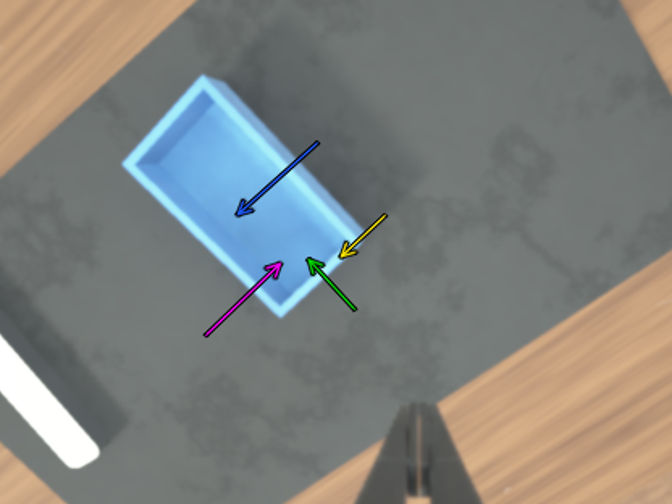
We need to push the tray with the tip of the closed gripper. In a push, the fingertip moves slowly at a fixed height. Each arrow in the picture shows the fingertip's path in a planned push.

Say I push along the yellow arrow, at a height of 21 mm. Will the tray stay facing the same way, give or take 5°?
No.
